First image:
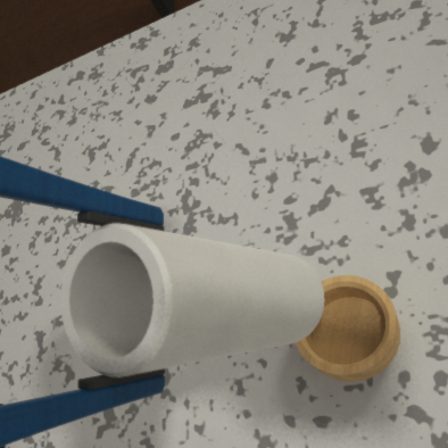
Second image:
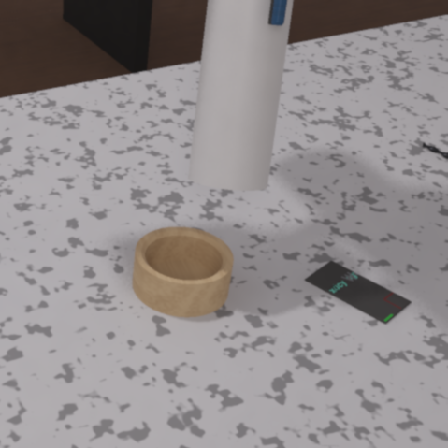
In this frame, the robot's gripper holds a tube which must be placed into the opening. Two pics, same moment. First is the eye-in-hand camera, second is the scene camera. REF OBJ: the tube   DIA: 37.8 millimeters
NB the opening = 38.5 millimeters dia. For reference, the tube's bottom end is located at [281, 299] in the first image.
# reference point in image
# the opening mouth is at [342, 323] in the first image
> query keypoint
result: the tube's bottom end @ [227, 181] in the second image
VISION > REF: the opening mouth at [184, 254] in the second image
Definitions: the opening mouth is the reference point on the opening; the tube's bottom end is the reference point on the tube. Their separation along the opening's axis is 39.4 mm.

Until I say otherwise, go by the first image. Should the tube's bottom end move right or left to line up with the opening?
Right

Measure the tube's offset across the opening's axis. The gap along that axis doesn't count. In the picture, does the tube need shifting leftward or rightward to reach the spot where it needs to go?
It needs shifting rightward.

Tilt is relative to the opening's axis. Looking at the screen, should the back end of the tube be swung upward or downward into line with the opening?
upward

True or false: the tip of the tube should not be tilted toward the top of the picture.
True

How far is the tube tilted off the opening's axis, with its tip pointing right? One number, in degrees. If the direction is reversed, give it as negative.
10

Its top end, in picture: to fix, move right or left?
right
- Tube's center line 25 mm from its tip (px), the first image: [252, 299]
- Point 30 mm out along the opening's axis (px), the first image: [329, 304]
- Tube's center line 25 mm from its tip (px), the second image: [234, 129]
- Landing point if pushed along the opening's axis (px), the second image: [217, 248]
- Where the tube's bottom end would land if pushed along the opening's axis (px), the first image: [304, 324]
